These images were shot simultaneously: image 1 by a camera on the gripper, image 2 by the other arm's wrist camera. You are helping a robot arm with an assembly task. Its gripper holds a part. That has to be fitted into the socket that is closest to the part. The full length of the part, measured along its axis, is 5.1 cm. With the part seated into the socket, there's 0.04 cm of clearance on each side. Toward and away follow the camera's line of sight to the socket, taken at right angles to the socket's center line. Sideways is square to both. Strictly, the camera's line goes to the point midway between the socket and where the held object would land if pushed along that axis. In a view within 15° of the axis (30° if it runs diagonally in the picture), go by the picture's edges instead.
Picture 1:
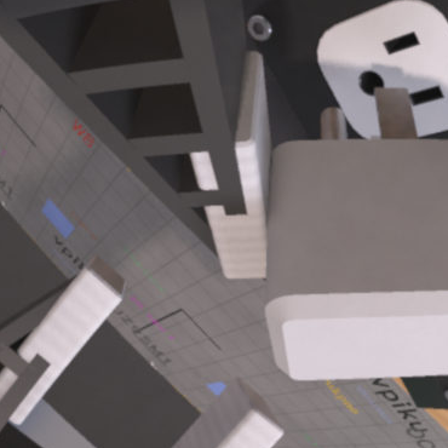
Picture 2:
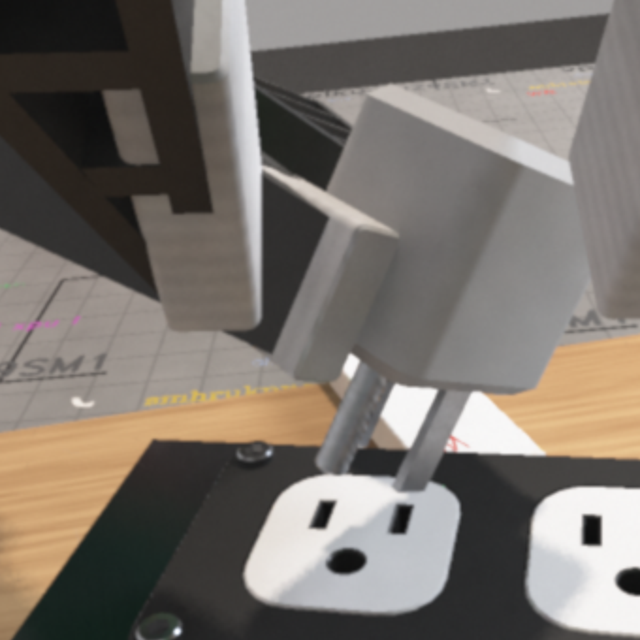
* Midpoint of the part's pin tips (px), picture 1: (362, 114)
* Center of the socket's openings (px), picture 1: (393, 76)
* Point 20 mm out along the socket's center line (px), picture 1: (355, 113)
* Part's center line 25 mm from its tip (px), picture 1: (373, 210)
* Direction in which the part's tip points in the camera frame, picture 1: [-0.03, -0.87, 0.49]
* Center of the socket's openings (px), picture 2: (354, 536)
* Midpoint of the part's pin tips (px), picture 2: (355, 468)
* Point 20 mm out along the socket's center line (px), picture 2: (341, 426)
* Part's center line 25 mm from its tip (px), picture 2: (426, 314)
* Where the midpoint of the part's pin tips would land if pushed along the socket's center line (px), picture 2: (364, 547)
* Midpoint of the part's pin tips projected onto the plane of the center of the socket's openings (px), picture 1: (388, 87)
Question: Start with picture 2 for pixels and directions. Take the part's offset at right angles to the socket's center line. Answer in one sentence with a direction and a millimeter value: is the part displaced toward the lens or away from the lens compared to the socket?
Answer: It is displaced 2.8 mm toward the lens.
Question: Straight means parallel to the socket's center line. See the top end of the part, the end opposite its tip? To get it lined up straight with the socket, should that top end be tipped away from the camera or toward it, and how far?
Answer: Toward the camera, 11 degrees.
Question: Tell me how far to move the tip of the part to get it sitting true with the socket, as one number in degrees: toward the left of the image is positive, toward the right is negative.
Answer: -29°
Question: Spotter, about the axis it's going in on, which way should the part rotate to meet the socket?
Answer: Counterclockwise
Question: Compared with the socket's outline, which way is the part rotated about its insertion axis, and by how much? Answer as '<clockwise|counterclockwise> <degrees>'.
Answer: clockwise 33
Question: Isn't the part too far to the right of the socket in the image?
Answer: Yes
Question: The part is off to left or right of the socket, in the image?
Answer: Right
